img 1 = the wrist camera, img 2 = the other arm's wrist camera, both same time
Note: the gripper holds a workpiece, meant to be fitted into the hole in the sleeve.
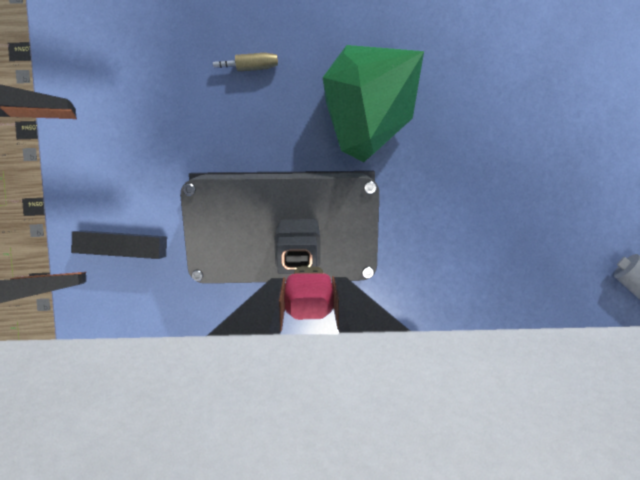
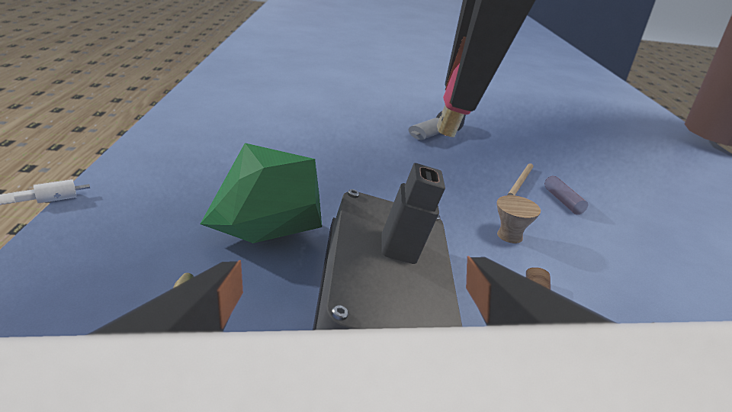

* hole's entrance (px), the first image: (297, 259)
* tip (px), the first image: (308, 275)
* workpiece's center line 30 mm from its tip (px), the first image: (309, 307)
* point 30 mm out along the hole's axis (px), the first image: (295, 284)
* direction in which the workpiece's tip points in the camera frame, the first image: [-0.03, -0.27, 0.96]
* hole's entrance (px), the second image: (429, 174)
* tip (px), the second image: (445, 130)
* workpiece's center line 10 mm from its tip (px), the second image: (454, 110)
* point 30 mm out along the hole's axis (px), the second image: (454, 114)
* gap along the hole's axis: 20.3 mm
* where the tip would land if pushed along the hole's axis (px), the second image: (429, 169)
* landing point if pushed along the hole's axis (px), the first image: (308, 259)
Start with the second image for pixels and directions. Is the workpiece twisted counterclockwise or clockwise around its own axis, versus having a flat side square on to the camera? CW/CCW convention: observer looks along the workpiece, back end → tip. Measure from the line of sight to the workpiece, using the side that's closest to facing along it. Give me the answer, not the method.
counterclockwise
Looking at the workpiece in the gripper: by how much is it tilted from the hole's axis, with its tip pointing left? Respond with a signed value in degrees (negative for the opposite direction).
0
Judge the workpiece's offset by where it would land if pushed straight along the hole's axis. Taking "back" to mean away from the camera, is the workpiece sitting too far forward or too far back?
too far back
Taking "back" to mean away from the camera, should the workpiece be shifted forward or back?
forward
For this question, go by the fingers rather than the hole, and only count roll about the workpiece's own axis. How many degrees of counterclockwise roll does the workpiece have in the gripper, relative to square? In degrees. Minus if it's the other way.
0
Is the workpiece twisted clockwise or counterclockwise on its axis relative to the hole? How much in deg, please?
0°
